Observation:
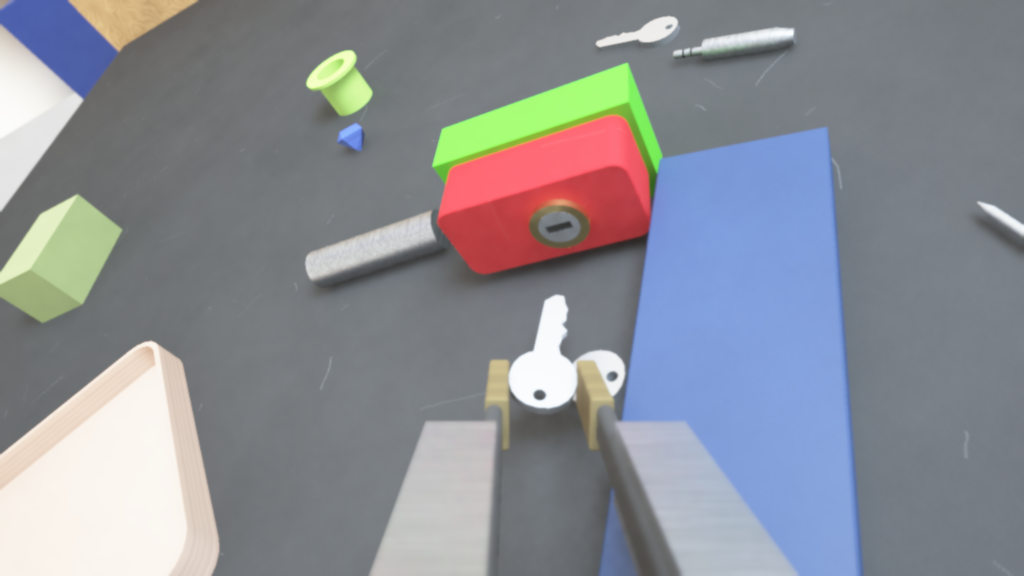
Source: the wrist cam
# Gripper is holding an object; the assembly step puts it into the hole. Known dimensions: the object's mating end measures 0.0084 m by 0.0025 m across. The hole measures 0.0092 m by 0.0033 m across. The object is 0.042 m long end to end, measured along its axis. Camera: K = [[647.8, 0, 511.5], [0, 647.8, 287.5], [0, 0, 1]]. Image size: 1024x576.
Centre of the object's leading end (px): [559, 298]
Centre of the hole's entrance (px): [559, 227]
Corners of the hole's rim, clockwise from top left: [544, 227], [569, 220], [573, 227], [548, 233]
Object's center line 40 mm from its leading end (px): [538, 404]
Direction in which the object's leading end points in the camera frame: [0.20, -0.72, 0.66]
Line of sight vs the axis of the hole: 45°
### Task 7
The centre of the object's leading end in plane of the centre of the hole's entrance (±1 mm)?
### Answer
No
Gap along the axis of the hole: 28.3 mm
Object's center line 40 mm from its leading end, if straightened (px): [552, 410]
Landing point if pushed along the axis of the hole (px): [563, 234]
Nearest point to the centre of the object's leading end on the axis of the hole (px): [554, 291]
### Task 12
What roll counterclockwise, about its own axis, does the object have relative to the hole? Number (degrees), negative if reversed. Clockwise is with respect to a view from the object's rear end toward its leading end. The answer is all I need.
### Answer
-26
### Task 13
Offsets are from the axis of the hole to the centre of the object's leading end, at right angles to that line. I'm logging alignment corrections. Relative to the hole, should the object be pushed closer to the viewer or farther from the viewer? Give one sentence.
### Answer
It should be pushed closer to the viewer.
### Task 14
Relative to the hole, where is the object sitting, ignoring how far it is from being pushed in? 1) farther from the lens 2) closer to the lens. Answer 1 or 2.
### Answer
1
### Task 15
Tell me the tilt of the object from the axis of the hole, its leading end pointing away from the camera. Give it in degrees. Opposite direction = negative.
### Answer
3
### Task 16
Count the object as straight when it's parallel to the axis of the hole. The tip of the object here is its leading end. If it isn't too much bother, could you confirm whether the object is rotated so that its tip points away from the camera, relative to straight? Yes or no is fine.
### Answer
Yes
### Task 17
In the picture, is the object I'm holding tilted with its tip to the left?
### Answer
No
